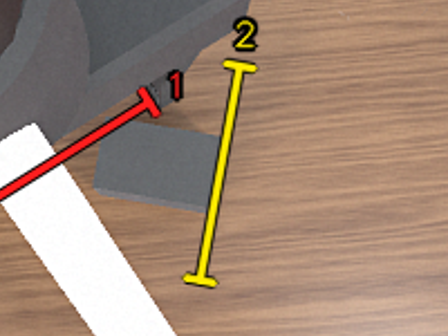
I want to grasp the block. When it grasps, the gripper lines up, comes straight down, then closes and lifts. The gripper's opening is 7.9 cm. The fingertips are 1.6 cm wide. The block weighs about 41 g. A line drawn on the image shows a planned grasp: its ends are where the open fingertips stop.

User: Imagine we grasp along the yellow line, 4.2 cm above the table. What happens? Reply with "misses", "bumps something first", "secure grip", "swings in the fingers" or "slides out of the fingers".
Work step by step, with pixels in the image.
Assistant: Open fingertips: (200, 280) and (239, 66)
Way in: clear.
Between the pads: nothing. They close 0.4 cm short of it.
Answer: misses
